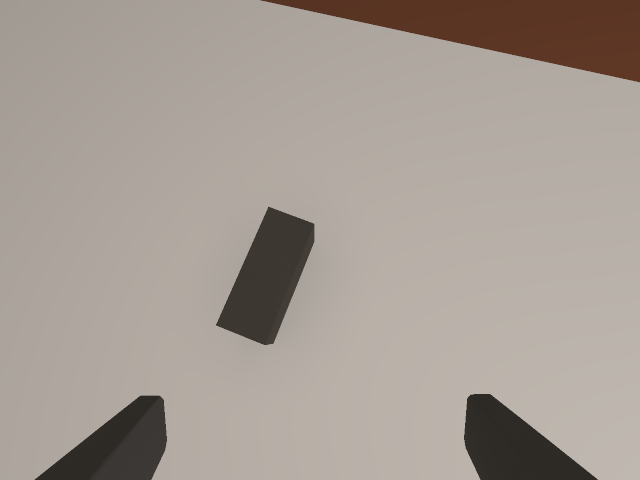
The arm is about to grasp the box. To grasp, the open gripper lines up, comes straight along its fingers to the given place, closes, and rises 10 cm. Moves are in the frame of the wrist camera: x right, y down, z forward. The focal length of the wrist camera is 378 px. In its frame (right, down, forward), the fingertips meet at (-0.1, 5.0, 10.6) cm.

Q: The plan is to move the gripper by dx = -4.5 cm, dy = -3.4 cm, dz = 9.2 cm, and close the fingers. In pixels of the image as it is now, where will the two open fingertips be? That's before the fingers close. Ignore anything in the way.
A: (150, 270) and (311, 270)

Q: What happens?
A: It's held firmly, and lifts cleanly.
